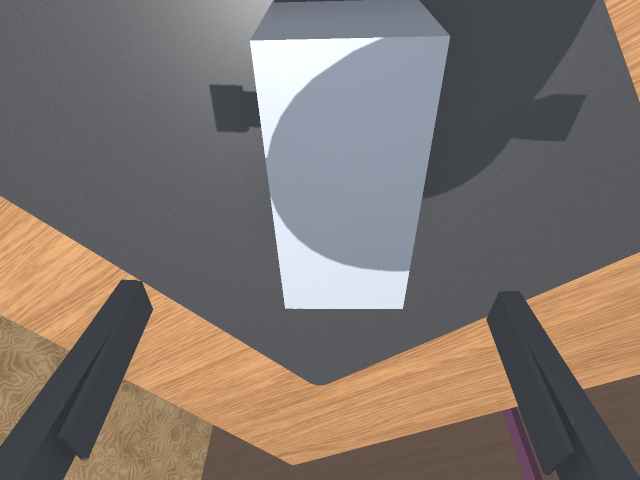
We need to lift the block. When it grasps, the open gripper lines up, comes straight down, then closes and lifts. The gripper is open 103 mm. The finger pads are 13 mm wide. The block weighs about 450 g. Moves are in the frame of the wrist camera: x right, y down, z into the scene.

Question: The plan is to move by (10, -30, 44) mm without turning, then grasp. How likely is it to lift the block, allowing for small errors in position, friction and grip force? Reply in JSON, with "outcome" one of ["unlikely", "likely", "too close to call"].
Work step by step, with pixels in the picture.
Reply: Open fingertips: (219, 206) and (470, 213)
Their height above the table: 65 mm
Way in: clear.
Between the pads: nothing. They close 4 mm short of it.
Answer: {"outcome": "unlikely"}

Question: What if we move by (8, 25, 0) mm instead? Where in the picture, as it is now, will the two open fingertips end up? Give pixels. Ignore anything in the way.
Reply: (173, 376) and (517, 387)

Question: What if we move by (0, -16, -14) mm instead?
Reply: (124, 241) and (515, 252)

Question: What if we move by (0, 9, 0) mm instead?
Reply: (148, 325) and (491, 335)

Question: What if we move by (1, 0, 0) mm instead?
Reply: (151, 295) and (495, 305)

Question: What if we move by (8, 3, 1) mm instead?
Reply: (175, 304) and (517, 314)

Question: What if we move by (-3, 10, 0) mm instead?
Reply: (138, 327) and (482, 337)
